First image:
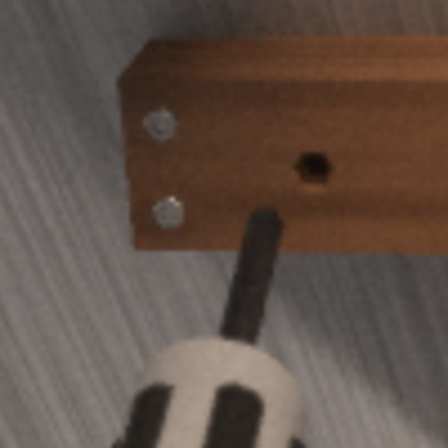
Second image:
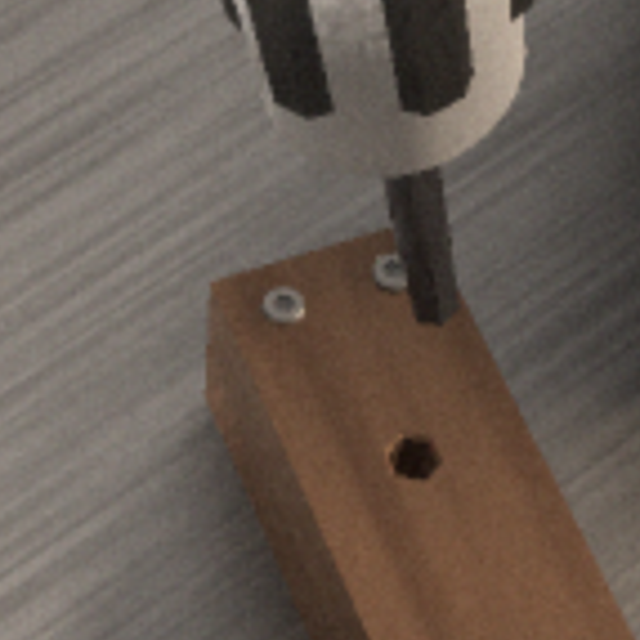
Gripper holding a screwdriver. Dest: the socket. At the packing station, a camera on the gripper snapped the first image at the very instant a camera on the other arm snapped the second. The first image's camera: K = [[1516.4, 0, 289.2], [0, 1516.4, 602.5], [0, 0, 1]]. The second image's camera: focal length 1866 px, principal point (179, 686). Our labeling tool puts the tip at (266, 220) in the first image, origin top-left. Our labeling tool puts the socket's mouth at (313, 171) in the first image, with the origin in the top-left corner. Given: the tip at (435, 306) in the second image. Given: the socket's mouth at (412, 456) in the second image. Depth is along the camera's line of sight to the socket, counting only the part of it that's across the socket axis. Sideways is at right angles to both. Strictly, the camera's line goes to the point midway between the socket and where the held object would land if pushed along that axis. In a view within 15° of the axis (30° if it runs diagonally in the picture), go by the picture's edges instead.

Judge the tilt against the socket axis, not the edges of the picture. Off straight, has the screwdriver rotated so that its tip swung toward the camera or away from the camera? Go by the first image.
Toward the camera
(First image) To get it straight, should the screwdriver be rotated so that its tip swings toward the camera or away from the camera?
Away from the camera
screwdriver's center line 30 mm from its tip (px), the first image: (226, 386)
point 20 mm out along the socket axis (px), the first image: (292, 226)
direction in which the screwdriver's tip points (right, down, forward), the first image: [0.13, -0.74, 0.66]
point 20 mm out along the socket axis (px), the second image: (443, 337)
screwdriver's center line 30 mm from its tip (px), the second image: (396, 92)
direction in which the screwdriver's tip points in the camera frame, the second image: [0.22, 0.31, 0.93]
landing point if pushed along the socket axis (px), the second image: (405, 427)
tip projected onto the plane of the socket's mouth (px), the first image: (288, 166)
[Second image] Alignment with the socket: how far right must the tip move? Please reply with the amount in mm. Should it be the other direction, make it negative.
1.3
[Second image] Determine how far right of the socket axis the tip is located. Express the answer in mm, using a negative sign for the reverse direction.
-1.3
